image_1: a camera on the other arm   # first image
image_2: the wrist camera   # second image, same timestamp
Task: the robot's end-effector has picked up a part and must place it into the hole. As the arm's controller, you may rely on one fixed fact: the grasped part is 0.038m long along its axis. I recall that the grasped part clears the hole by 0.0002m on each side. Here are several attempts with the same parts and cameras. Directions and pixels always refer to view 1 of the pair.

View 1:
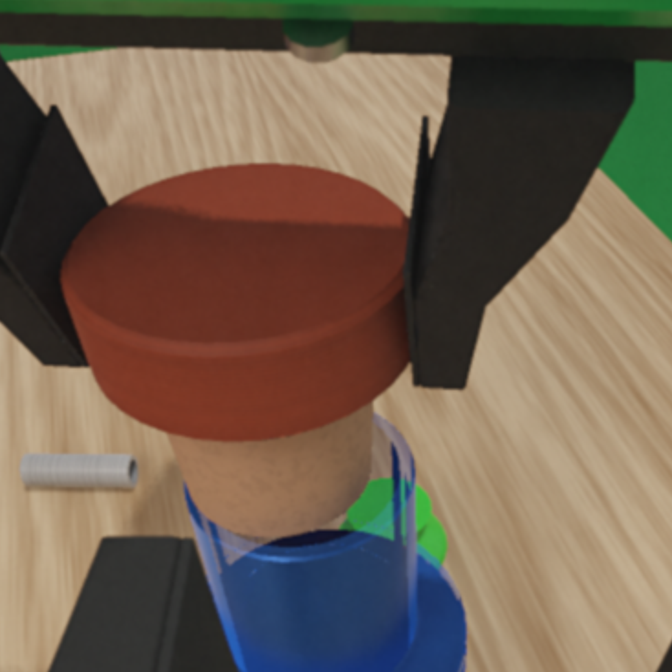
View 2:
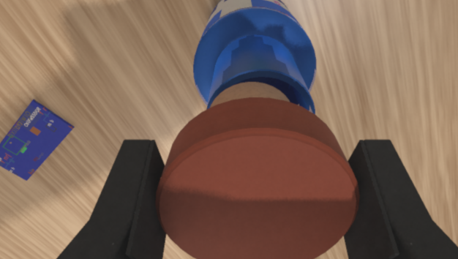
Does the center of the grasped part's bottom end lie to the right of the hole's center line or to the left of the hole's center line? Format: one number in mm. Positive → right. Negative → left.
-2.9
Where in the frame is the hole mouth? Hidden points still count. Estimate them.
(300, 470)
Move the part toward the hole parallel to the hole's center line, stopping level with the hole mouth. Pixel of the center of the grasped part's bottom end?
(280, 469)

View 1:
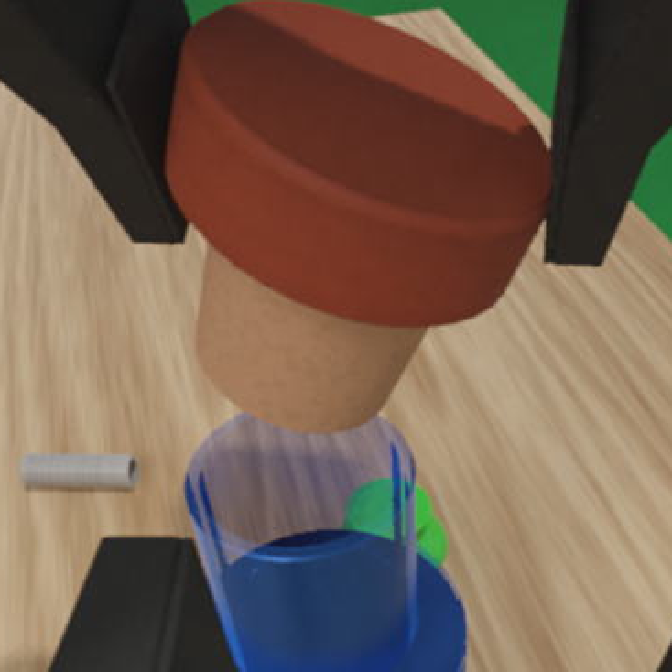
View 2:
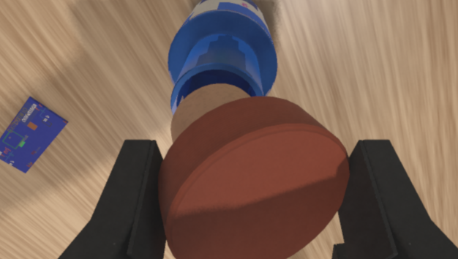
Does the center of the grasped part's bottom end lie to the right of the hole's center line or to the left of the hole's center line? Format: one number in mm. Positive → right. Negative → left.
+1.7
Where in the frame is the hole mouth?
(300, 470)
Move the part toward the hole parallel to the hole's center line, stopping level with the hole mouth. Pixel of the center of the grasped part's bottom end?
(309, 453)

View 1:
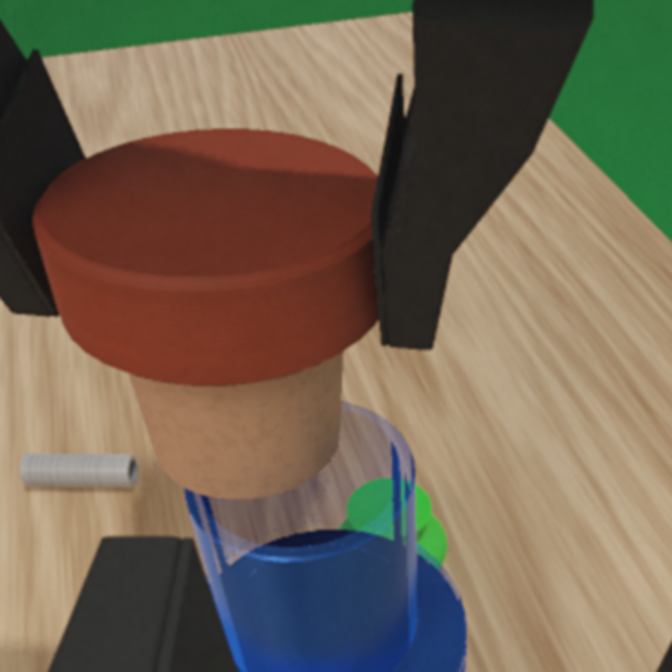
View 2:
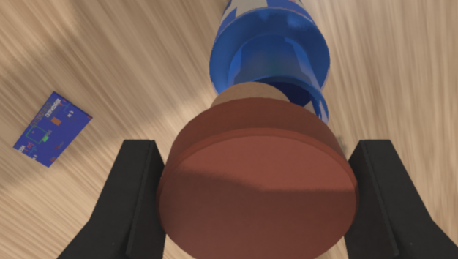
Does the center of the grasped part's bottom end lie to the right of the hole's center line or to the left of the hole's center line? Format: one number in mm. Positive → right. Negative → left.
-6.7
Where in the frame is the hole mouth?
(300, 470)
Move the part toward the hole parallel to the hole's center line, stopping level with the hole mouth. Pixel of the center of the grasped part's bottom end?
(252, 454)

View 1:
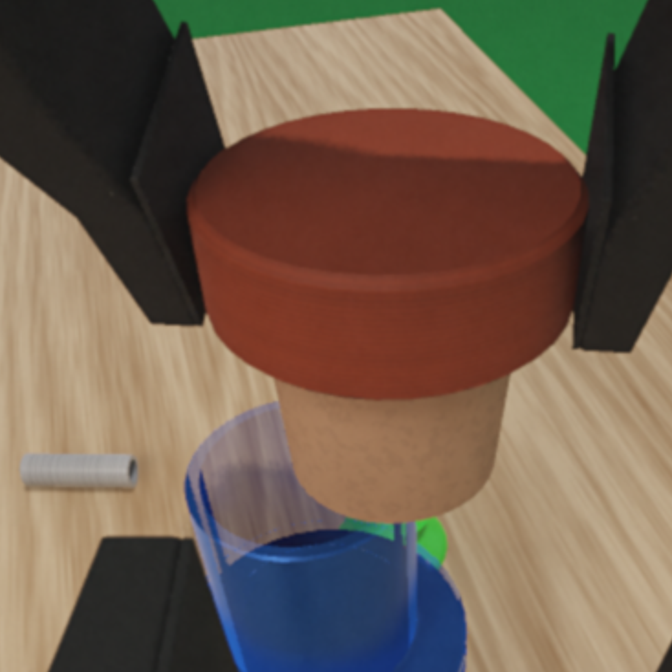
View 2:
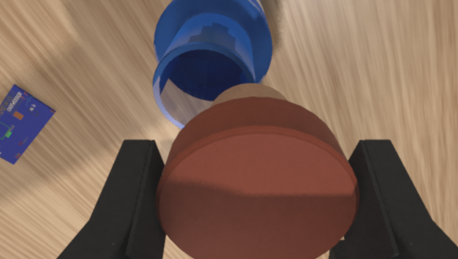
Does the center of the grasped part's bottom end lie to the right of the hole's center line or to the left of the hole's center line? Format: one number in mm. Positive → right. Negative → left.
+13.6
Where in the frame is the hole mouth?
(300, 470)
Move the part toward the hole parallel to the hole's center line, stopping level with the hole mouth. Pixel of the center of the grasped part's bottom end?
(395, 504)

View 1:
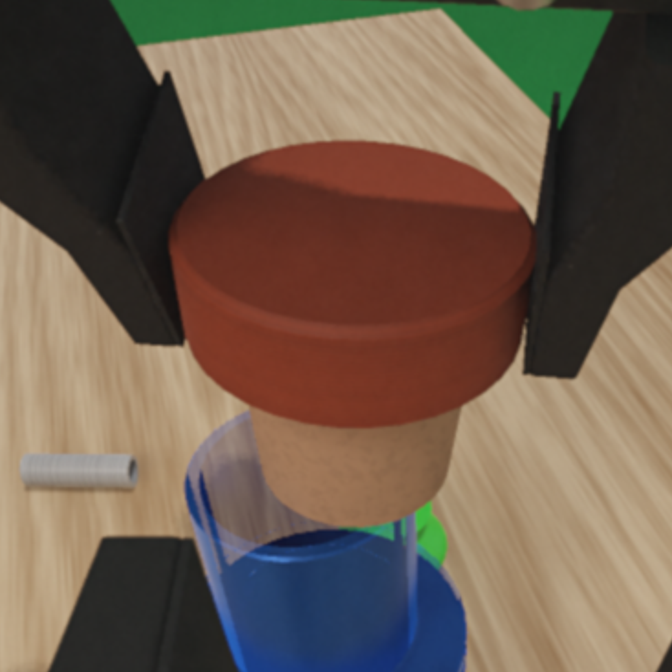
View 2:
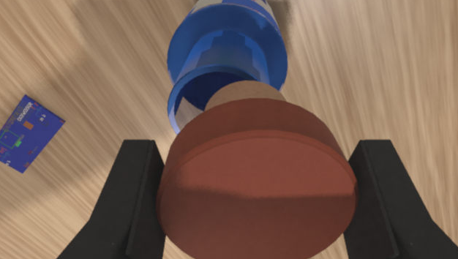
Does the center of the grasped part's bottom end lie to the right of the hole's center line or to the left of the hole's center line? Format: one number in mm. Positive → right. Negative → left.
+8.5
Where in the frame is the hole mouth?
(300, 470)
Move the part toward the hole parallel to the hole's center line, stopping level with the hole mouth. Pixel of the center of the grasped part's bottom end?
(357, 473)

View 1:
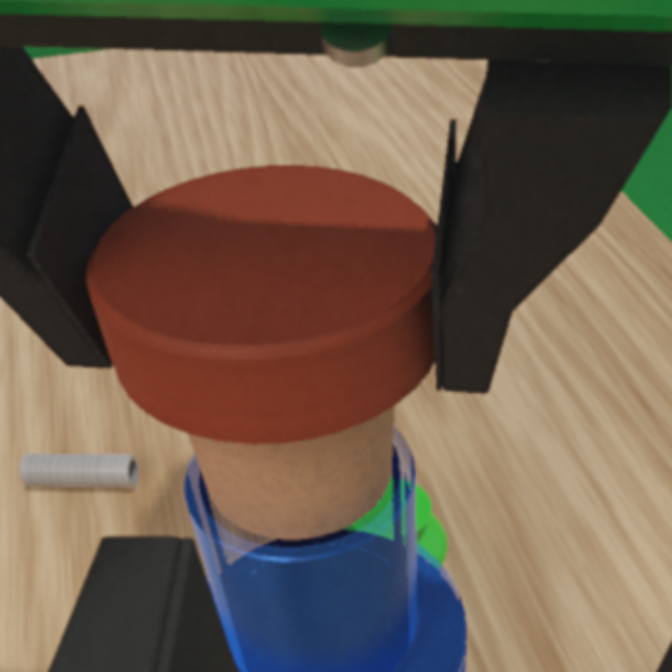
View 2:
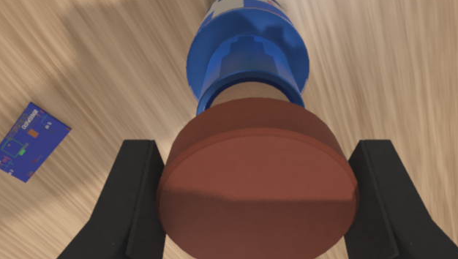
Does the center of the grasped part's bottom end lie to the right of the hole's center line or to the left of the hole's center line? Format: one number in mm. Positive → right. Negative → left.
0.0
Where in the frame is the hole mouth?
(300, 470)
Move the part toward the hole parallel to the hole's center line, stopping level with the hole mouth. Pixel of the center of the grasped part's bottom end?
(300, 470)
